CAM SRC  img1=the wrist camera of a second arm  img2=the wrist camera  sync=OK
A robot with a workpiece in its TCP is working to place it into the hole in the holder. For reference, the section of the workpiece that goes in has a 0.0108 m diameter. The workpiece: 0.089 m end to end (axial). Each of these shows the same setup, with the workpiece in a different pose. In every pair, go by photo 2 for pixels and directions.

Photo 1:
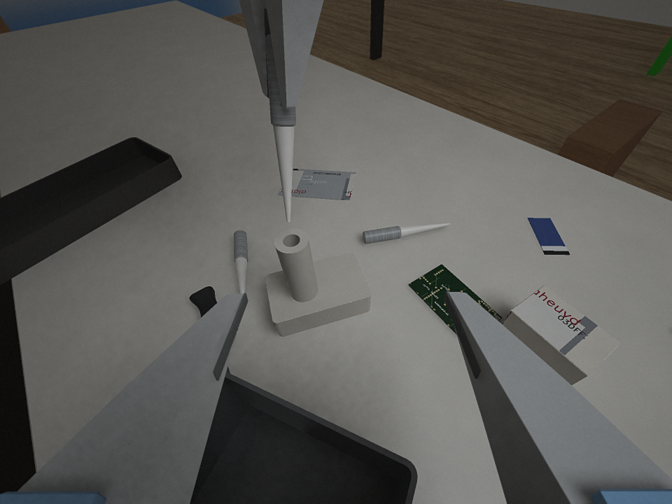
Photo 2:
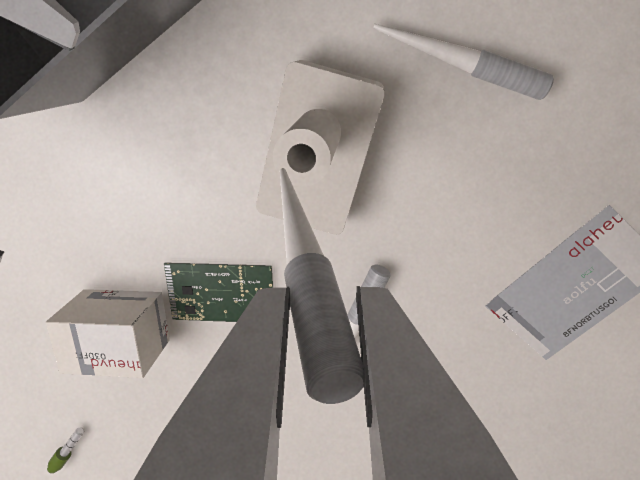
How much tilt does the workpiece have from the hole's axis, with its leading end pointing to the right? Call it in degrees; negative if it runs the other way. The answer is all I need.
-17

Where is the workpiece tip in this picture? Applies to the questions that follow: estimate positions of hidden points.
(282, 170)

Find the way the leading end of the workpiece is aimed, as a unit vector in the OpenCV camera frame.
[-0.18, -0.61, 0.77]

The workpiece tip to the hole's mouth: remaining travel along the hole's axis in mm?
20 mm

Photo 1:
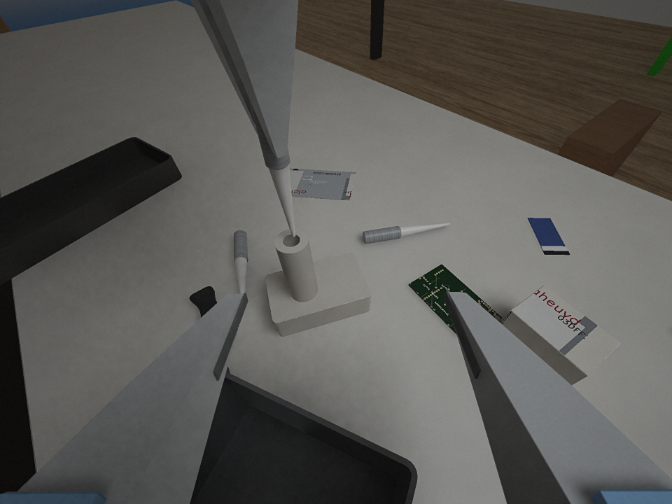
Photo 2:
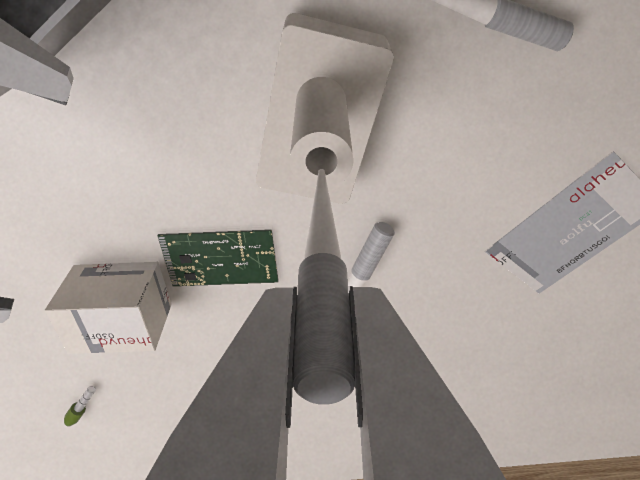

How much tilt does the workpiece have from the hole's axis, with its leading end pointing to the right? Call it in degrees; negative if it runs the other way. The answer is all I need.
0

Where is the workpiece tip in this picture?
(321, 171)

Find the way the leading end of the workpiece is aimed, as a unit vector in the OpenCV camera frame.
[0.00, -0.61, 0.80]

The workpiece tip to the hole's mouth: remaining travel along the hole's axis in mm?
3 mm

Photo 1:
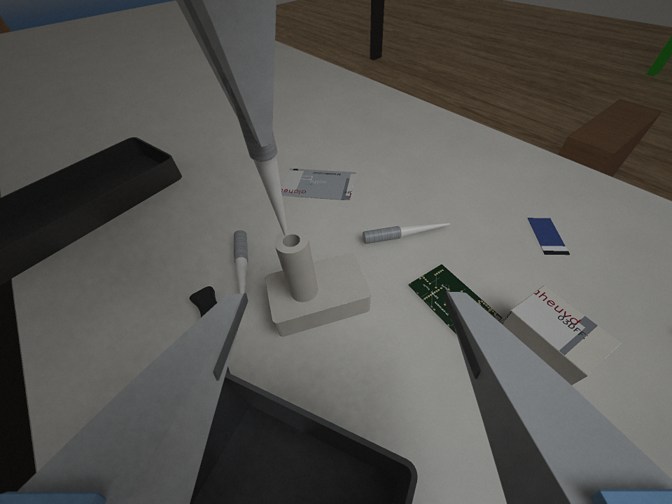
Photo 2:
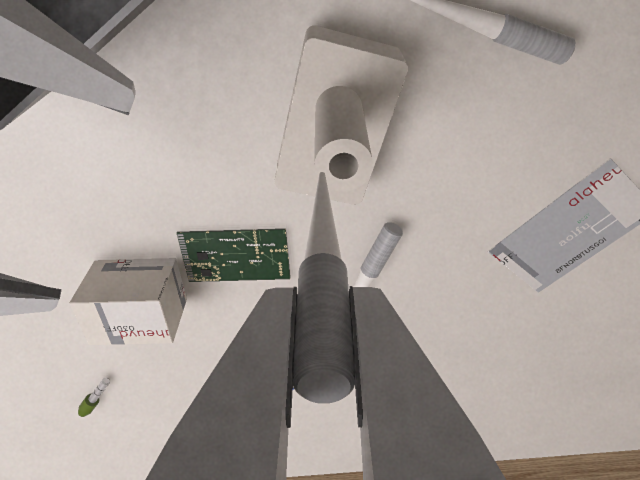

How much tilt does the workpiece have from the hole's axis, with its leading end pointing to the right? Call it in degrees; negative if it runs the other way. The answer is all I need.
0

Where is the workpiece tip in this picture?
(322, 174)

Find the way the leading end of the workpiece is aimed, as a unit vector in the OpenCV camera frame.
[0.00, -0.59, 0.81]

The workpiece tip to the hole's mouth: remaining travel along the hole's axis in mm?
15 mm

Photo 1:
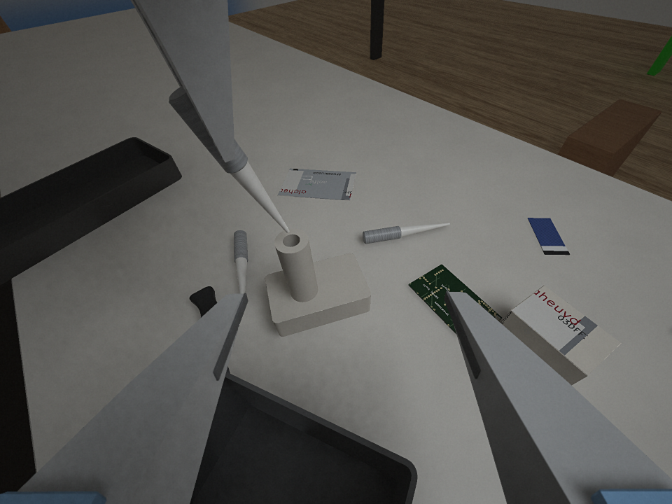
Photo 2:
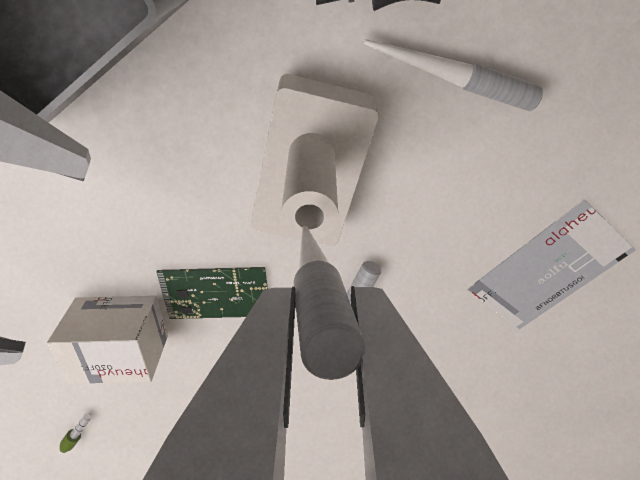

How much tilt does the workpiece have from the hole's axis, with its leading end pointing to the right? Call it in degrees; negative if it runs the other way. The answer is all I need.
-4

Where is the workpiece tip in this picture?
(304, 228)

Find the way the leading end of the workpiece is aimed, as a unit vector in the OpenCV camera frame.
[-0.09, -0.29, 0.95]

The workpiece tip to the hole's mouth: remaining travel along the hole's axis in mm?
10 mm

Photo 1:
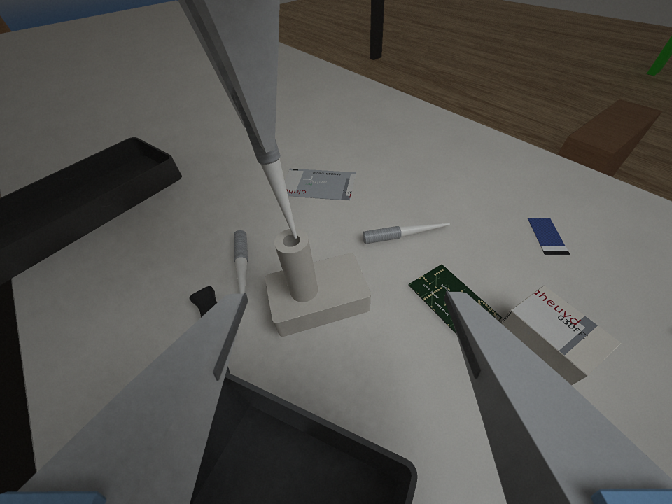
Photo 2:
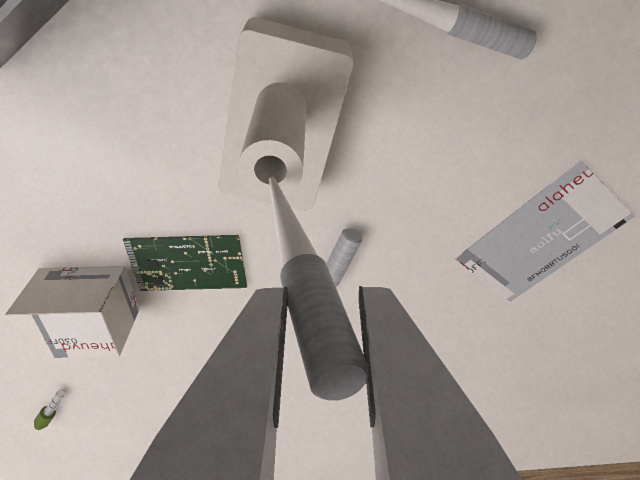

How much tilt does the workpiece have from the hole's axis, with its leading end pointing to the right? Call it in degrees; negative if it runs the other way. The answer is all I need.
-13

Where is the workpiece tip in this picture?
(272, 179)

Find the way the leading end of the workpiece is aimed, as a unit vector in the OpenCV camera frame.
[-0.24, -0.56, 0.79]

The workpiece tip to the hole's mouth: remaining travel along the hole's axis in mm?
0 mm

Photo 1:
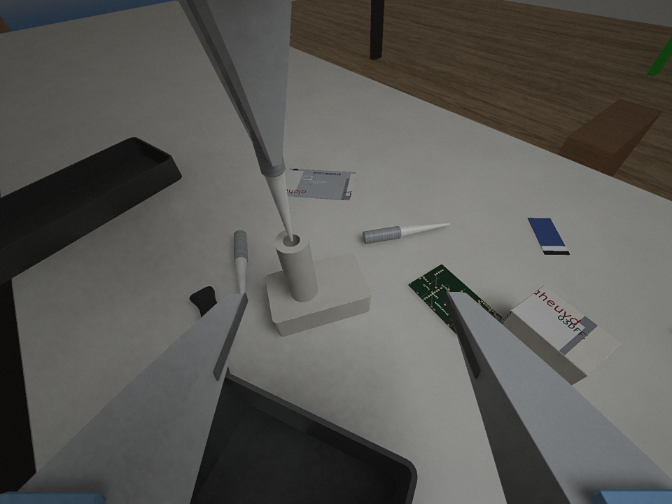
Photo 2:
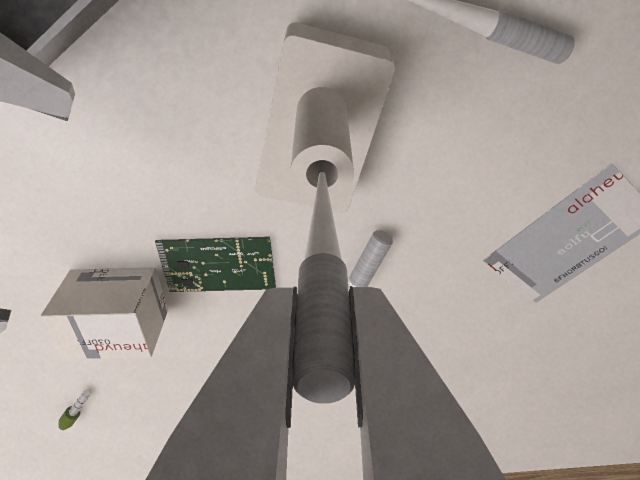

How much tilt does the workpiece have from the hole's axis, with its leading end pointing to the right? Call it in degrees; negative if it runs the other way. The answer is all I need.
0

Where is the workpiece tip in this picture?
(322, 174)

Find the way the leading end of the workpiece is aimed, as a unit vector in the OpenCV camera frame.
[0.00, -0.59, 0.81]

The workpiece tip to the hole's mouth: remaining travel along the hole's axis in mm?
0 mm
